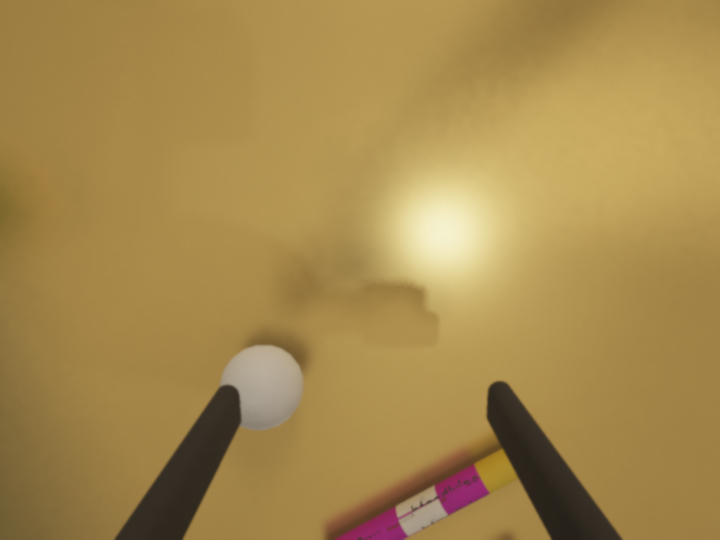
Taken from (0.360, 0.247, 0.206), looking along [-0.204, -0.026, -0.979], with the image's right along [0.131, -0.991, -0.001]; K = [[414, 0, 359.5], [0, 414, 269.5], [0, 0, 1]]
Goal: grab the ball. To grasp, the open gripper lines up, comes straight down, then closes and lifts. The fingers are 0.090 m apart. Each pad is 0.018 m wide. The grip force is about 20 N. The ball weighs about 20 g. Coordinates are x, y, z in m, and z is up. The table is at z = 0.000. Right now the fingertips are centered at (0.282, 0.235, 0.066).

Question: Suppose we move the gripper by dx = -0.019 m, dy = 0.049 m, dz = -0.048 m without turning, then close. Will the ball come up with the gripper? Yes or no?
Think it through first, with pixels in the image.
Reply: Open fingertips: (168, 375) and (351, 373)
Their height above the table: 0.017 m
Way in: clear.
The fingers overlap it by 0.022 m from their tips.
Width at the pads: 0.039 m
Once gripped, the pads press on it head-on.
Weight: about 20 g
Center of mass: (262, 386), 0.005 m horizontally from the middle of where it's gripped
The pads can hold that.
Answer: Yes

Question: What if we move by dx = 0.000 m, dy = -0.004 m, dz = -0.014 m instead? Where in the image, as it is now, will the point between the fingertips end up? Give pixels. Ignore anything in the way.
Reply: (372, 385)

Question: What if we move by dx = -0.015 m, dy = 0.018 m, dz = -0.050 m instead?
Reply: (323, 372)

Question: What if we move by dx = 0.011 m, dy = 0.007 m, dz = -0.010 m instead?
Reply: (349, 360)

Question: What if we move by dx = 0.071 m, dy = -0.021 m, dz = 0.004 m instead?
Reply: (454, 220)
